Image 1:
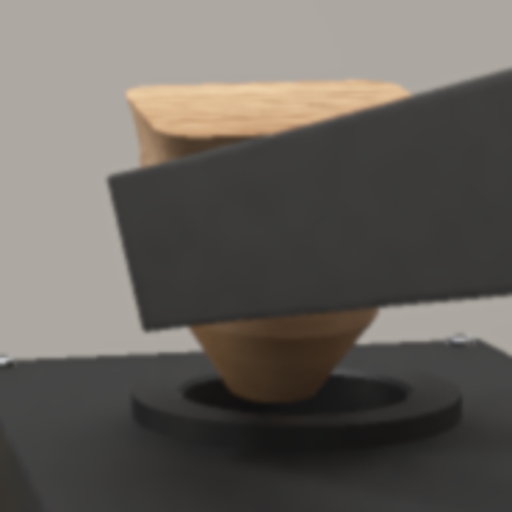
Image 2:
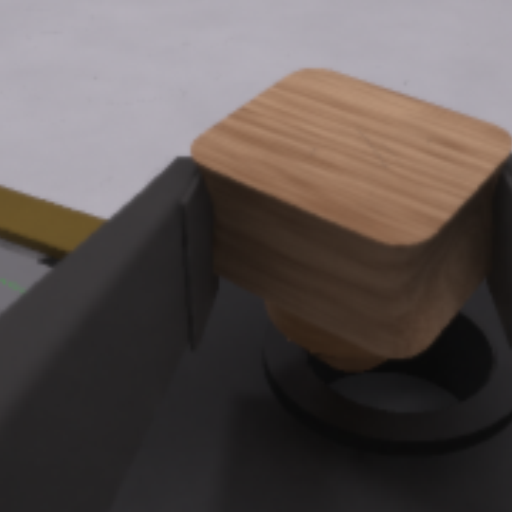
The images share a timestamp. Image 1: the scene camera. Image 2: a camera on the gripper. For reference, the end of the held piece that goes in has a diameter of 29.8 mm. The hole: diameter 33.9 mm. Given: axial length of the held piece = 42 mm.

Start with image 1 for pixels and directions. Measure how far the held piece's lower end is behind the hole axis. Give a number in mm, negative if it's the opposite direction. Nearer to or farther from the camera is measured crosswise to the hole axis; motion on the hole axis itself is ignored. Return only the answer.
-8
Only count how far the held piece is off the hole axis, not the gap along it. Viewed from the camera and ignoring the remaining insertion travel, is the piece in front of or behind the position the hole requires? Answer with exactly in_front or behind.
in_front
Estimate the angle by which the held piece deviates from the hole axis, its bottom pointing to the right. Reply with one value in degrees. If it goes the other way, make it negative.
-2
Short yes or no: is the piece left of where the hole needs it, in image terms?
Yes
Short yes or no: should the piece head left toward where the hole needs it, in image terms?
No
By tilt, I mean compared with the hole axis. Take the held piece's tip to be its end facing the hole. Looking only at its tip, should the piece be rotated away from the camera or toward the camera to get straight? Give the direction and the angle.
Toward the camera, 8°
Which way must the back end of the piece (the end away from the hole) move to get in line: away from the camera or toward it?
Away from the camera
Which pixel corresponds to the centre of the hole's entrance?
(294, 389)
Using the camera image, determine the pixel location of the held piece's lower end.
(272, 386)
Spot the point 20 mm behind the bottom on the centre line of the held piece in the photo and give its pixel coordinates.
(277, 257)
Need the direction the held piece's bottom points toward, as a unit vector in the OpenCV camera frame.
[0.01, 0.96, 0.27]
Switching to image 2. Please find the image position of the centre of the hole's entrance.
(400, 345)
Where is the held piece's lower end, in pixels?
(354, 344)
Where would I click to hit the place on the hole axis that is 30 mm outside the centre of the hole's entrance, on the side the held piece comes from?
(419, 202)
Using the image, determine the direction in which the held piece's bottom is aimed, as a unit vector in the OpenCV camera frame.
[0.03, 0.86, 0.52]
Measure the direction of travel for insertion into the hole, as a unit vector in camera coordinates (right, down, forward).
[-0.06, 0.91, 0.41]
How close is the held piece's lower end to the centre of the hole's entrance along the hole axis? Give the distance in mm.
2 mm
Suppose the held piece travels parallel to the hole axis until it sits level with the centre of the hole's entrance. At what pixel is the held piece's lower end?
(353, 354)
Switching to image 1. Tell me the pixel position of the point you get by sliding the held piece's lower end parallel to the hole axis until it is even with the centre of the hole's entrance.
(272, 401)
